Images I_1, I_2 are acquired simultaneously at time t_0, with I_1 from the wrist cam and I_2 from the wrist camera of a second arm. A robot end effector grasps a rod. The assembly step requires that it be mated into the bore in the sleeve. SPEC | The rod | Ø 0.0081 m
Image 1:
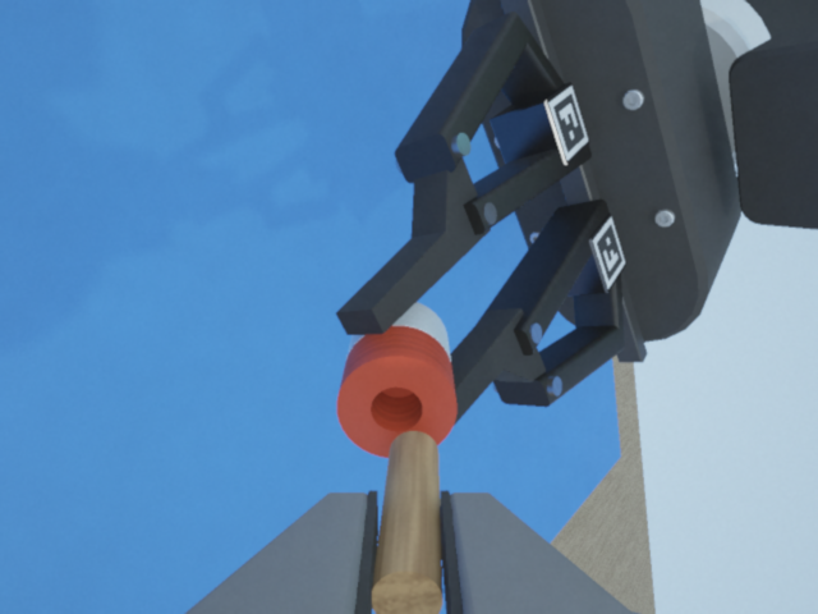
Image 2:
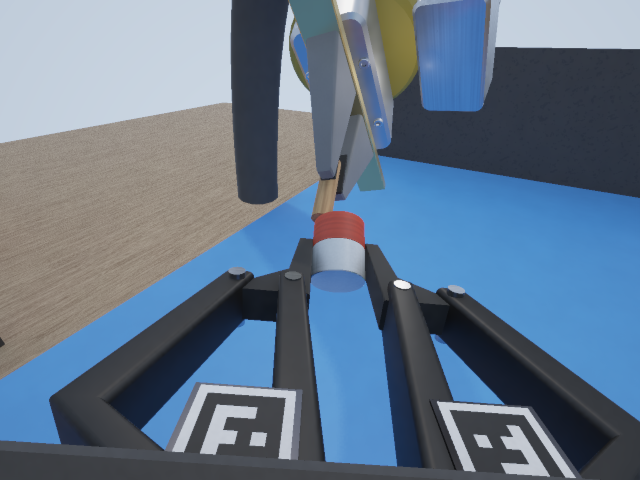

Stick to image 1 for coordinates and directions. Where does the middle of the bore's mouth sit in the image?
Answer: [396, 409]
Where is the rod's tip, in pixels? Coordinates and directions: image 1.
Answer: [414, 452]
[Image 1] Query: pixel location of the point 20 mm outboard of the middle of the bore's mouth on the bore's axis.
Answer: [392, 494]
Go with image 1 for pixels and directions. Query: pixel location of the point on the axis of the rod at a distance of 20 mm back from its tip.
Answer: [409, 535]
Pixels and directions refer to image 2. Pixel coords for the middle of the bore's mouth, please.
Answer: [339, 225]
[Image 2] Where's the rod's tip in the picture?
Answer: [321, 219]
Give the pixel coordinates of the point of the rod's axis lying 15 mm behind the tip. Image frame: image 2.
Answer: [326, 190]
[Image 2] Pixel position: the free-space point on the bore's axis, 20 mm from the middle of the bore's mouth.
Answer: [340, 186]
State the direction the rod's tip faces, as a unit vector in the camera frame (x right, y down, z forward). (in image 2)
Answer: [-0.16, 0.85, -0.51]
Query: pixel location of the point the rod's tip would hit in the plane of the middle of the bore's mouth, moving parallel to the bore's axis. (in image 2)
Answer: [320, 224]
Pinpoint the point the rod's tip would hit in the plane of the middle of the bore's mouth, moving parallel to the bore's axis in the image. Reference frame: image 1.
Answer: [413, 444]
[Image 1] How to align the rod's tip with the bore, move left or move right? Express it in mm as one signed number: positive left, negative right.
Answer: +3.0
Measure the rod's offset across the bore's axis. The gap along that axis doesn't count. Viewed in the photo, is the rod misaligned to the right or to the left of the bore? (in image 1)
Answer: Right
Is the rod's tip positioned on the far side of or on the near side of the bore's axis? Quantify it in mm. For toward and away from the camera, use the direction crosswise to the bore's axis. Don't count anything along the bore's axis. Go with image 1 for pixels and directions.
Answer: 6.8 mm to the far side
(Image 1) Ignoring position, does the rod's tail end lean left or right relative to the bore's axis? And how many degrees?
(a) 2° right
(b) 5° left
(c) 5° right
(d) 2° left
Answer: d
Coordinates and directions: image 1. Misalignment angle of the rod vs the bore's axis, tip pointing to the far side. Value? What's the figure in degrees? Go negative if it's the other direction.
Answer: +6
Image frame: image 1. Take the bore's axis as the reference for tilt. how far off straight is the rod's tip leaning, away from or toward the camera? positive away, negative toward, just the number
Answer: +6°
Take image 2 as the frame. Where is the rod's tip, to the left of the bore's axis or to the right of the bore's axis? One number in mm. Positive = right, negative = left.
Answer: -7.4
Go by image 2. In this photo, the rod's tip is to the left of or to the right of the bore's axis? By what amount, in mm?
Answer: 7.4 mm left
